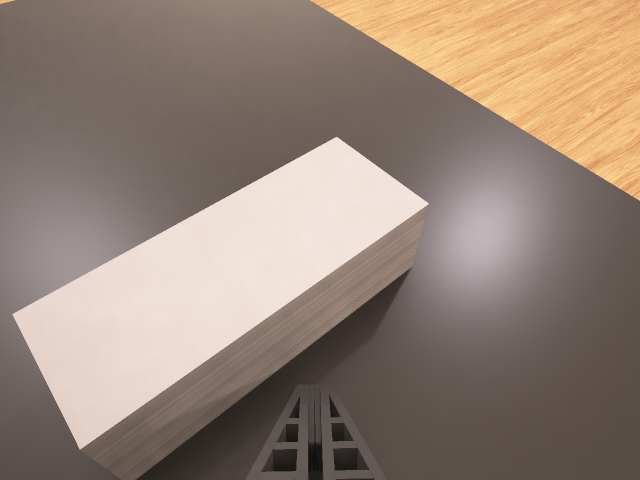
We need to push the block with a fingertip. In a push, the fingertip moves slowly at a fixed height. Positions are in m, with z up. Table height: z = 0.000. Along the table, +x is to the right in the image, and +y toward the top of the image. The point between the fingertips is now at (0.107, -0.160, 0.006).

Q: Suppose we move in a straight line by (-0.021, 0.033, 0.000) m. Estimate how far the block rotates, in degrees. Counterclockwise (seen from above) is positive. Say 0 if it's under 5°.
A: 0

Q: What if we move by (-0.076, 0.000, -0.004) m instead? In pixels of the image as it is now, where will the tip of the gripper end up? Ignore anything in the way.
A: (104, 400)
